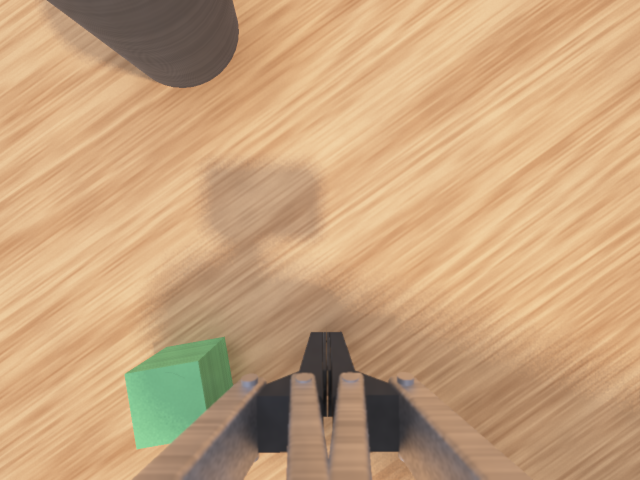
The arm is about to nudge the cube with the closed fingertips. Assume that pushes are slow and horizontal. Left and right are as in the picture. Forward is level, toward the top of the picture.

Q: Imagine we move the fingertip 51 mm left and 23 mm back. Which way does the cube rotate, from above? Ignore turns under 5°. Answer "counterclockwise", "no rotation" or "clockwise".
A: clockwise

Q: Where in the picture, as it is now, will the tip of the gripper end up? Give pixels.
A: (210, 400)

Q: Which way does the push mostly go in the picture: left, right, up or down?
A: left

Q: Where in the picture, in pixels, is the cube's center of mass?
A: (185, 386)
